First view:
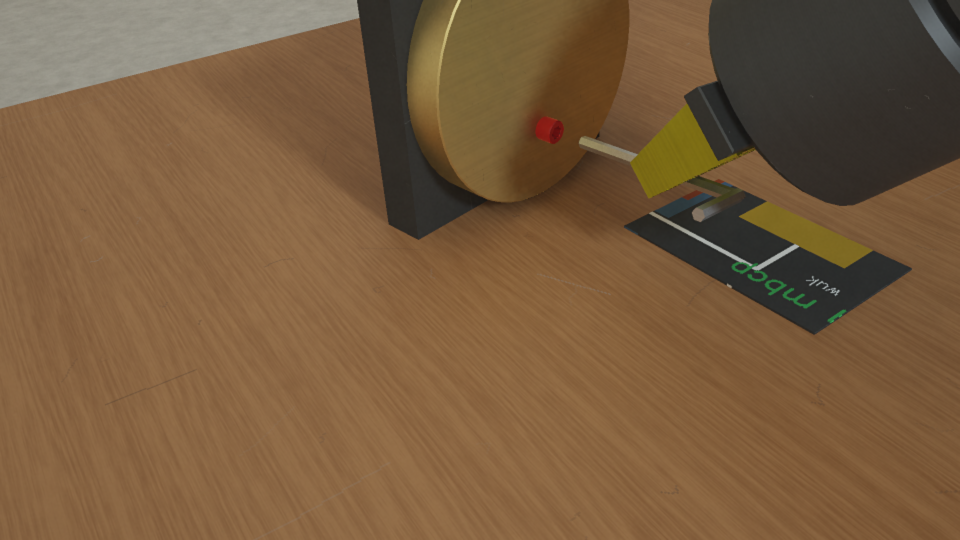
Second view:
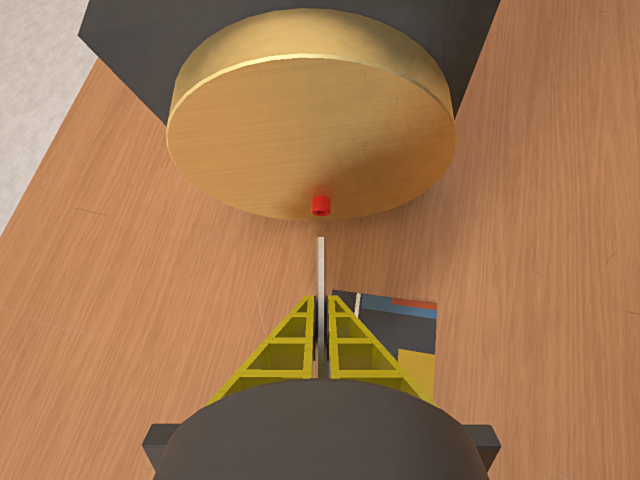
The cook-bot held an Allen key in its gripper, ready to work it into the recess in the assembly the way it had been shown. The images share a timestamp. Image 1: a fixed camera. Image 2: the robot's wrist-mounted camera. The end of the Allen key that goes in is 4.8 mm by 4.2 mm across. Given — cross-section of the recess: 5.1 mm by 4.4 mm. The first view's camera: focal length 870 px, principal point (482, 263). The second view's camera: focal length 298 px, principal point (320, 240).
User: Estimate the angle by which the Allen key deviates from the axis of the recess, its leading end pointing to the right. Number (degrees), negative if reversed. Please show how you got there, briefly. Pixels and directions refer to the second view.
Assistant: Leading end at (321, 237)
50 mm back along its center line: (321, 351)
If it were straight, that would be at (321, 351)
The difference has a component of 0.0 px to the left
At about 2.4 px/mm, that's 0.0 / 2.4 = 0.0 mm
Its back end leans asin(0.0 / 50) = 0° that way
Answer: 0
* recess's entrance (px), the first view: (556, 132)
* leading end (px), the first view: (581, 141)
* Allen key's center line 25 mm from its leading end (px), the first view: (636, 160)
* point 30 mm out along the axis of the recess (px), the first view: (619, 155)
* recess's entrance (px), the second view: (321, 212)
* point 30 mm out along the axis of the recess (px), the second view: (321, 274)
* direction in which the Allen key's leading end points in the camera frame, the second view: [0.00, -0.95, 0.31]
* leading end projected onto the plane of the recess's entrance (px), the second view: (321, 212)
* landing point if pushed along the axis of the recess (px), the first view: (556, 132)
